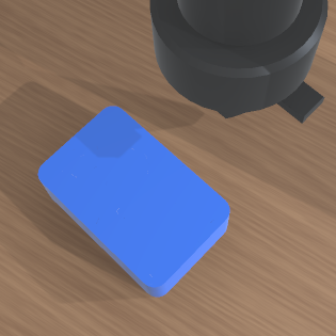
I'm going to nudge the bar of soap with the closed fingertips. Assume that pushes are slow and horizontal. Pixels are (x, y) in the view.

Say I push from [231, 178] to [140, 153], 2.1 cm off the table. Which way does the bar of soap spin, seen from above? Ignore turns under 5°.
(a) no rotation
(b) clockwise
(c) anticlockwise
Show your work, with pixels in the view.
In the view, it goes mostly left.
The center of mass is at [134, 199]. Projected to the push's height, it's at [133, 194].
The push's line passes above the center of mass.
Pushing left, above the center of mass, turns it counterclockwise.
Answer: c
